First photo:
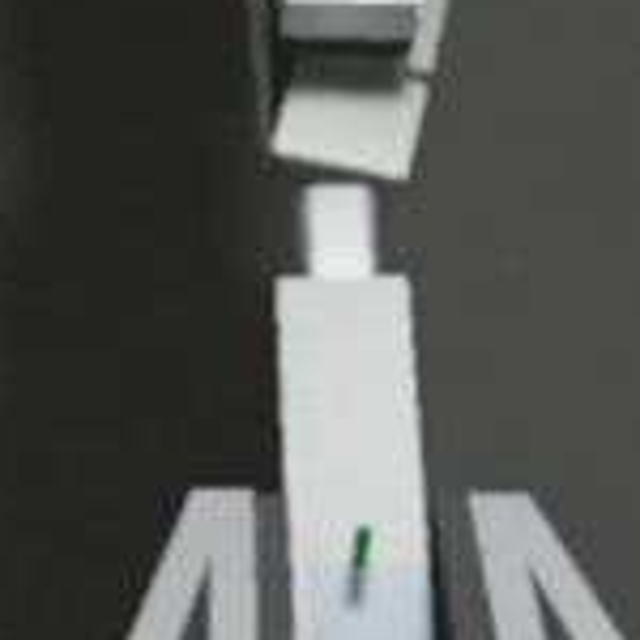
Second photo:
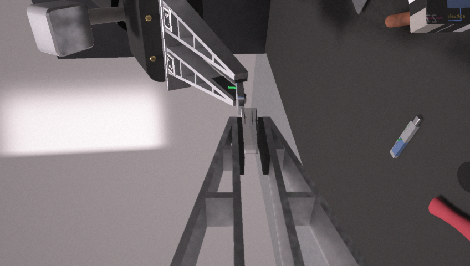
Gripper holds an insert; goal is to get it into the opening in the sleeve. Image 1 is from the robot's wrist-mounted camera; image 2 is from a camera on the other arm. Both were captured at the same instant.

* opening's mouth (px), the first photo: (332, 203)
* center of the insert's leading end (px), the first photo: (335, 202)
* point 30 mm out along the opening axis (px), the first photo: (241, 565)
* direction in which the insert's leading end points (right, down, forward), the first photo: [-0.02, -0.90, 0.43]
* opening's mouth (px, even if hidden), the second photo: (248, 113)
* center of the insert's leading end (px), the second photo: (240, 110)
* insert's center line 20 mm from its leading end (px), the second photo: (239, 94)
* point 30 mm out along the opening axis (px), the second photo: (245, 79)
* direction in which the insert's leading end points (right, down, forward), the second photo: [0.01, 0.53, -0.85]
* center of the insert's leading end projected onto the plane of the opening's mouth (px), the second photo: (241, 114)
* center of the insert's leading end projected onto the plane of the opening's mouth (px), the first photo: (343, 169)
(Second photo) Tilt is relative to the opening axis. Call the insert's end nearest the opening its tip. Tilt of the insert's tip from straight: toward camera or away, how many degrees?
Toward, 13.8°
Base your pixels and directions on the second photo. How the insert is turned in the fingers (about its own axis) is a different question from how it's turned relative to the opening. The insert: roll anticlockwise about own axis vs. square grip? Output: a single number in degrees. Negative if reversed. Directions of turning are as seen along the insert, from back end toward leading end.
0.0
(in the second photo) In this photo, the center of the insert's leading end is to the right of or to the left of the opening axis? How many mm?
4 mm left
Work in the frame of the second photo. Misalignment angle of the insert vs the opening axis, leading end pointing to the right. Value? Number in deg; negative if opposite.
0.8
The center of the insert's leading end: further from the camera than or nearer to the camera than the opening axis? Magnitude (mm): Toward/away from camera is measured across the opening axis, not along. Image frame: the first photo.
4 mm nearer
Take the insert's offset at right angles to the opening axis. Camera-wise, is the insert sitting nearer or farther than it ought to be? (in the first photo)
nearer
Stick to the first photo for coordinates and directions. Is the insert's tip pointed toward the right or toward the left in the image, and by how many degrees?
Toward the left, 13.8°
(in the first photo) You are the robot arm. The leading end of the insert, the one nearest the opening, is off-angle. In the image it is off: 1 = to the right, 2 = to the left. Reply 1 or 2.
2
